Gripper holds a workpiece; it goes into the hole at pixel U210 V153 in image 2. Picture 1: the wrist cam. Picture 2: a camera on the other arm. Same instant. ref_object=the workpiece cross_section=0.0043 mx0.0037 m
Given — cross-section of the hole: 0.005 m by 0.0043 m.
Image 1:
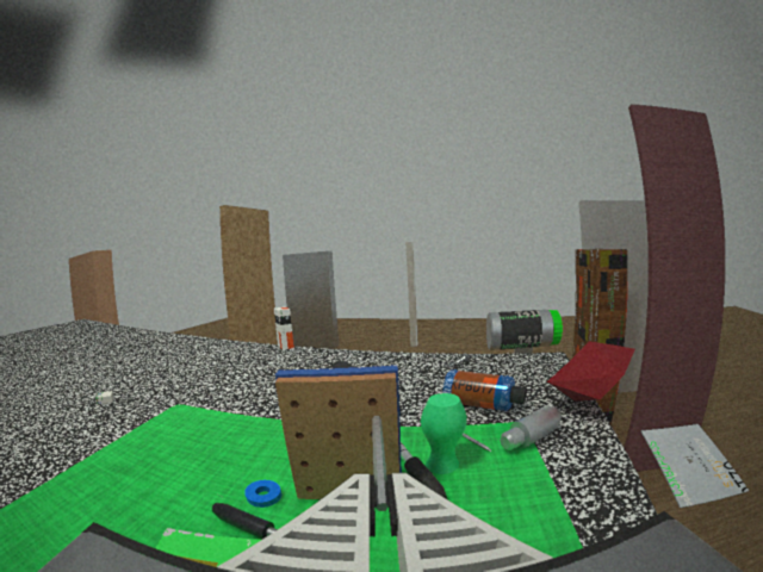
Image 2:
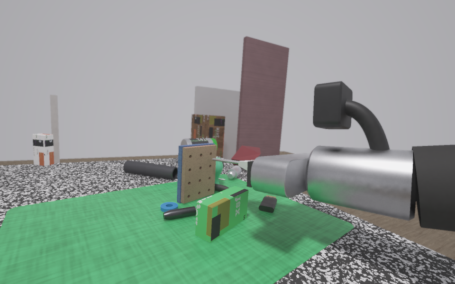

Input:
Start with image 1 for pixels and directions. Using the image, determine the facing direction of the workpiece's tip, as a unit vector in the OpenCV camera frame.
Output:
[0.00, 0.00, 1.00]

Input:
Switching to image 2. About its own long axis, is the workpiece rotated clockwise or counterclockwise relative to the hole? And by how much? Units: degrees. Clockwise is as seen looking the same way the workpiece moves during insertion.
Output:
Unclear from this view: somewhere between 15° clockwise and 20° counterclockwise. A closer look or another angle would help.

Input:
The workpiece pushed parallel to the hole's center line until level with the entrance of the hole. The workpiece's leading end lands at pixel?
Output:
(211, 158)

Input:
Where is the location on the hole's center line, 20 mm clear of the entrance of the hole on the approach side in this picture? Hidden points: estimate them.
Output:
(221, 156)

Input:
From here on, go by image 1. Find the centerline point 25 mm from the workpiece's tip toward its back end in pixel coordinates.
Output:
(378, 443)

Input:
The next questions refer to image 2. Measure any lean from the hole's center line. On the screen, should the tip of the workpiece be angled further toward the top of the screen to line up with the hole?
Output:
Yes

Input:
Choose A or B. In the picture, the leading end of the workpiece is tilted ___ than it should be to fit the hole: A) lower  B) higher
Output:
A

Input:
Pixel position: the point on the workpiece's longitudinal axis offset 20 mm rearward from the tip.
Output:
(223, 160)

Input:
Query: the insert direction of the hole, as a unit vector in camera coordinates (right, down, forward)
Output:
[-0.75, -0.13, 0.65]

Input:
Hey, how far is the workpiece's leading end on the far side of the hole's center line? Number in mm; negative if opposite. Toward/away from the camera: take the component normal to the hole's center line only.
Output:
3.5

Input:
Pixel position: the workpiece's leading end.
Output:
(213, 159)

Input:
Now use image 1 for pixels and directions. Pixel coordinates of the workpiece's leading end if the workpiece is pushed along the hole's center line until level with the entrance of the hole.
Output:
(376, 415)

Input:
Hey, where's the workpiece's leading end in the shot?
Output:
(376, 419)

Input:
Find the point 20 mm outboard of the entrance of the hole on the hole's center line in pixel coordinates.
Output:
(372, 422)

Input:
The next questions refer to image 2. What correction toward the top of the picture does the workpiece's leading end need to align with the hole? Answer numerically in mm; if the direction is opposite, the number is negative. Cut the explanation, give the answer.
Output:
6.9

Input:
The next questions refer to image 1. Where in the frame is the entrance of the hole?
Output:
(372, 402)

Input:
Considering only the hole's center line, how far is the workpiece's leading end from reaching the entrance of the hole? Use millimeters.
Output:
3.5 mm
